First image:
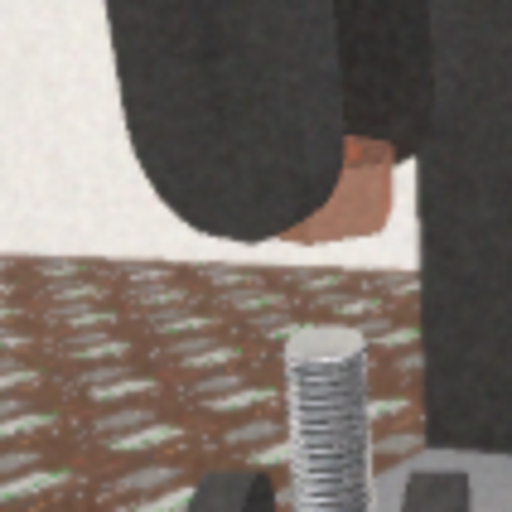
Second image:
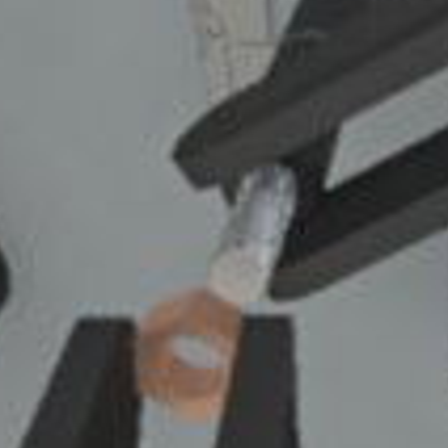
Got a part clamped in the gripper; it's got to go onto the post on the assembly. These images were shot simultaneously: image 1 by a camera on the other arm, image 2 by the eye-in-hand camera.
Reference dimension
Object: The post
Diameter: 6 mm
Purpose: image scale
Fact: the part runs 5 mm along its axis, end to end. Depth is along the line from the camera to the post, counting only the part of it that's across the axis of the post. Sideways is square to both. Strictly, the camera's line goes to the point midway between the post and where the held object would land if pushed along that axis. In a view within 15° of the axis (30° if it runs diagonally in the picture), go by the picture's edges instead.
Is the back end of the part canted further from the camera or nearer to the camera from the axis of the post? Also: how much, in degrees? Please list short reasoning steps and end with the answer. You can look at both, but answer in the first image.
If it were straight, the part would be seen about 69° from end-on
It's seen about 72° from end-on
Its back end leans 72 - 69 = 3° further from the camera, so its leading end points nearer to the camera
Answer: 3° further

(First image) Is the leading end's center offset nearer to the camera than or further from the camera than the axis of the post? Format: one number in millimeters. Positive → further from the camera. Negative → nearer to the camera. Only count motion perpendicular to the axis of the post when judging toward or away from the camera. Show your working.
The first image: leading end at (321, 222), post at (325, 341)
The second image: leading end at (203, 336), post at (237, 279)
Let g be the gap along the axis, d the offset away from the first image's camera, and s the offset to the right in the first image
s ≈ 0.2 mm
In the first image it looks 8.5 mm out along the axis: 0.91 g + 0.42 d = 8.5
In the second image it looks 5.8 mm out along the axis: 0.53 g + 0.74 d - 0.42 s = 5.8
Solving: g = 8.5 mm, d = 1.9 mm
Answer: 1.9

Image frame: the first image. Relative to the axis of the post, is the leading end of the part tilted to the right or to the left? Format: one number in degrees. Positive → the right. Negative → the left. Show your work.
Leading end at (321, 222)
10 mm back along its center line: (316, 85)
If it were straight, that would be at (314, 87)
The difference has a component of 1.6 px to the right
At about 14.56 px/mm, that's 1.6 / 14.56 = 0.1 mm
Its back end leans asin(0.1 / 10) = 1° that way, so its leading end points to the left
Answer: -1
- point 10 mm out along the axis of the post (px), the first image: (318, 210)
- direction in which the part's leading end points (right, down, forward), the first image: [0.00, 0.97, 0.23]
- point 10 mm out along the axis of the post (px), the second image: (216, 336)
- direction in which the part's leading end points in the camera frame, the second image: [0.11, -0.34, 0.93]
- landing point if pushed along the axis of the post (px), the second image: (221, 288)
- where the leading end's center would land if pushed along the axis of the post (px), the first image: (327, 330)

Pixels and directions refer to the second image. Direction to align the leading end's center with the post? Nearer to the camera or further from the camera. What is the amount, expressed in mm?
1.6 mm nearer

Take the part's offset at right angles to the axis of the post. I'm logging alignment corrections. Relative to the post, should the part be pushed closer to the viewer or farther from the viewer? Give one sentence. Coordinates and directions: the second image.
It should be pushed closer to the viewer.
